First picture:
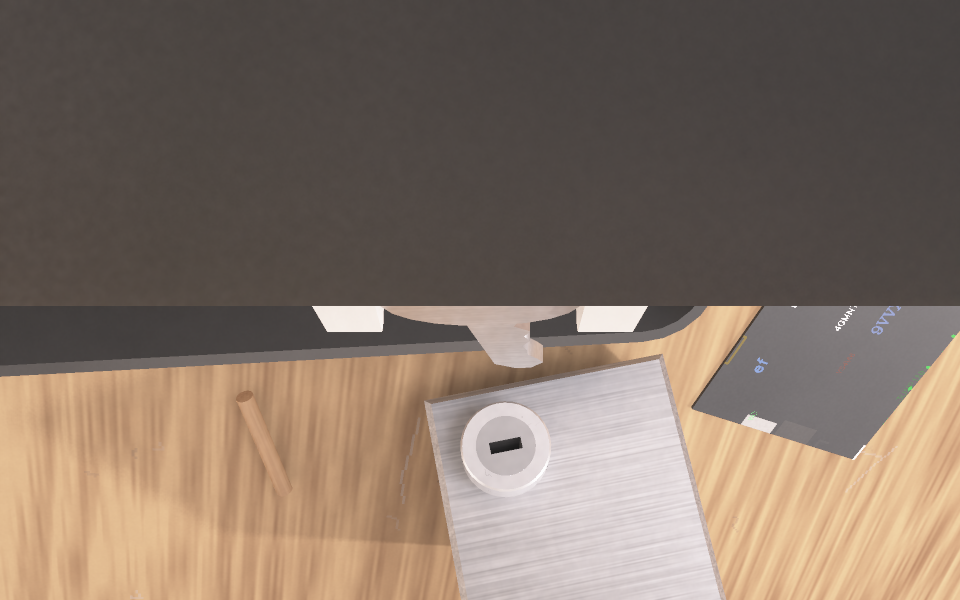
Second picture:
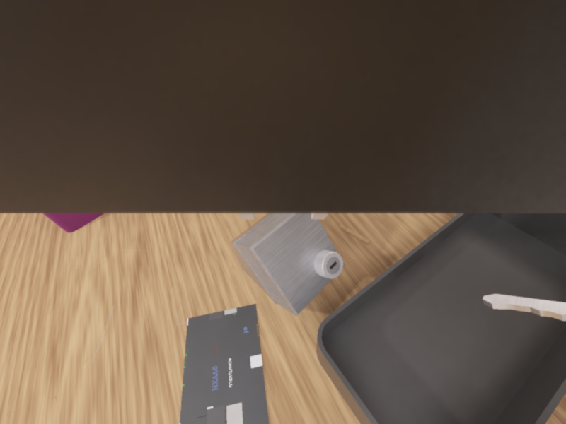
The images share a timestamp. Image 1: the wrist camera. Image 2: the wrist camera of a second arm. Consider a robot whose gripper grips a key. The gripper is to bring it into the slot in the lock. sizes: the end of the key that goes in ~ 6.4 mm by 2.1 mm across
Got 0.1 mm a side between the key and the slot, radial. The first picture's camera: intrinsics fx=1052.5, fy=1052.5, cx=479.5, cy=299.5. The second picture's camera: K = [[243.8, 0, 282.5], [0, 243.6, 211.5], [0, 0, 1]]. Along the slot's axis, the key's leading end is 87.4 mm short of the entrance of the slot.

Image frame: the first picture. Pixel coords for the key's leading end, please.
(523, 359)

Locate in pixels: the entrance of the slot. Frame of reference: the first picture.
(505, 445)

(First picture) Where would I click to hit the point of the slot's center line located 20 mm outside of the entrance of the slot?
(507, 427)

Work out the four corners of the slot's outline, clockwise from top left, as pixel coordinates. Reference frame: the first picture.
(488, 443), (520, 436), (522, 448), (491, 454)

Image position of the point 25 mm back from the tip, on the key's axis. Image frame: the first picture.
(494, 310)

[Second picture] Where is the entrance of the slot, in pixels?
(333, 265)

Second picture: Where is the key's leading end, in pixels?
(483, 299)

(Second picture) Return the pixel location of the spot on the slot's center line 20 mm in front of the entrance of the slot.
(354, 271)

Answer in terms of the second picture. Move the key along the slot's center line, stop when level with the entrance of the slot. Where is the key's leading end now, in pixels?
(330, 261)

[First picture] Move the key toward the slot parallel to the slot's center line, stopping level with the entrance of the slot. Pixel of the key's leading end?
(511, 463)

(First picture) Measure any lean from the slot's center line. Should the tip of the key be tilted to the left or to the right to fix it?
The tip should be tilted to the left.

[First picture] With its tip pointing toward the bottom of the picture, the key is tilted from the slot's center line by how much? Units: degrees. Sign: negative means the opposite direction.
-2.3

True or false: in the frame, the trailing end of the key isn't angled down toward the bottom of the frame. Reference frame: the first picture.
False

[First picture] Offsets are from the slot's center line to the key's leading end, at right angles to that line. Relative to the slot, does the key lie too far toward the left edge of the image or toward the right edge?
It lies too far toward the right edge.

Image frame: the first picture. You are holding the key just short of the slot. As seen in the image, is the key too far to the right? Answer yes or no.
Yes

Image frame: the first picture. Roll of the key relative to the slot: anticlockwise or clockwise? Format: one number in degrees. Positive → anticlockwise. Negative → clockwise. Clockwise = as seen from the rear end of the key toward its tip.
-11.2

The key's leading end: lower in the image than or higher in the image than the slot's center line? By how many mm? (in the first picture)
Lower, 3.7 mm

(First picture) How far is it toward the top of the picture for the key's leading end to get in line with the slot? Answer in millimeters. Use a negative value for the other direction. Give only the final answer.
+3.7

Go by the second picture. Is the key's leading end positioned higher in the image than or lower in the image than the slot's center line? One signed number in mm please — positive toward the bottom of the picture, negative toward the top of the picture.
-2.1

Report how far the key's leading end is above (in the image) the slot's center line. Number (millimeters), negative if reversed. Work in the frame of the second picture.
+2.1
